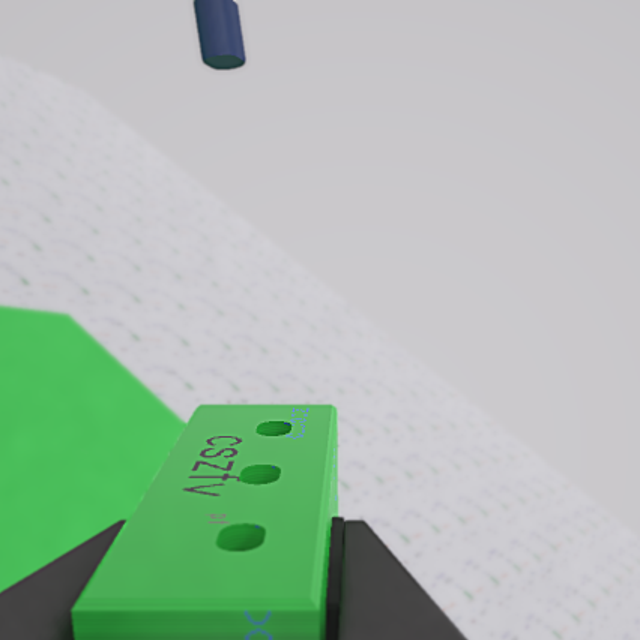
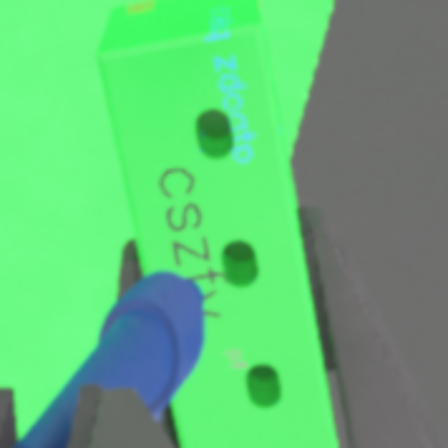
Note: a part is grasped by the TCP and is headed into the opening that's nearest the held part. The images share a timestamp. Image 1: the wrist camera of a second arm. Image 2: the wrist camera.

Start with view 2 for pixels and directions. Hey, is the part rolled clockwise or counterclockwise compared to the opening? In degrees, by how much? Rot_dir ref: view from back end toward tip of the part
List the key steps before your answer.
Across its tip, its midline runs from (163, 306) to (203, 310)
Matched to the opening, that would run from (163, 311) to (202, 305)
So it's rolled about 14° clockwise
=> Clockwise, 14°
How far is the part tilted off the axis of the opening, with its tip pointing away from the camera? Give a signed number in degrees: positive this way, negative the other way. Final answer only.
9
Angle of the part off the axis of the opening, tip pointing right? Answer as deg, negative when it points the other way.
10
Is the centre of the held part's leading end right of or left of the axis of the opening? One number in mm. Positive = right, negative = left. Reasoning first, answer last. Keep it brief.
Tip at (183, 308), opening at (214, 134)
Gap along the axis ≈ 58.0 mm
Pushed straight in, it lands at (192, 175)
Its miss has a component of 20.5 px left
Scale that way ≈ 6.12 px/mm
Offset = 20.5 / 6.12 = 3.3 mm
=> -3.3
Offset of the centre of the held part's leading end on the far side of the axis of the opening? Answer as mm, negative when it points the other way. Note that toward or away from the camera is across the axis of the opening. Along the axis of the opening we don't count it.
7.1
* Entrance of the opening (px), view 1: (274, 428)
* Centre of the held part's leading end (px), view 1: (224, 62)
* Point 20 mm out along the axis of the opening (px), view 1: (270, 313)
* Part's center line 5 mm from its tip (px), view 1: (219, 27)
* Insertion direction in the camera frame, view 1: [0.00, 0.95, 0.32]
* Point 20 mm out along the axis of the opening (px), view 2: (213, 170)
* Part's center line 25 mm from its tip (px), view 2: (140, 354)
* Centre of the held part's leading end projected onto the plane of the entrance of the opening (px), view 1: (241, 439)
